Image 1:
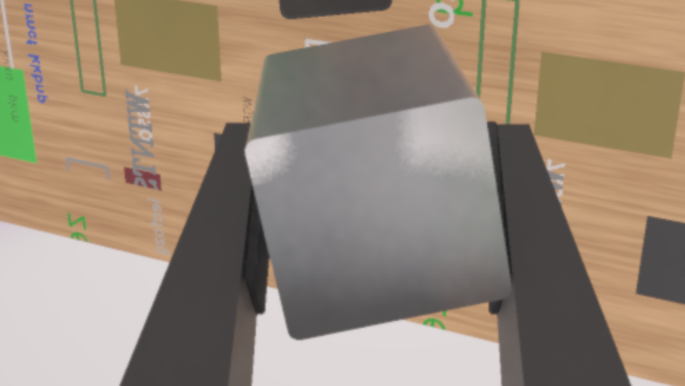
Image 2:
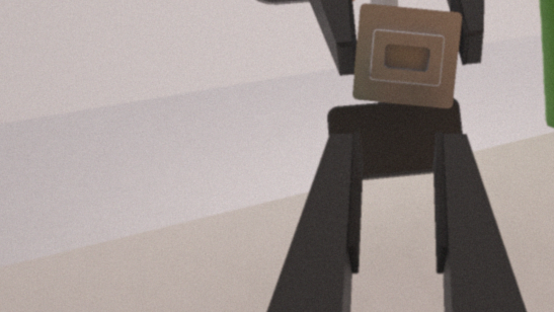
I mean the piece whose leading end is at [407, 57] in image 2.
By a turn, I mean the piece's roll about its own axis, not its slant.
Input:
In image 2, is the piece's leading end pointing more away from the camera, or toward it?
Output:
toward

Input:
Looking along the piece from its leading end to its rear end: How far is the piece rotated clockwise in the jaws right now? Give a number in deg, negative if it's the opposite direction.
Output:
10.4
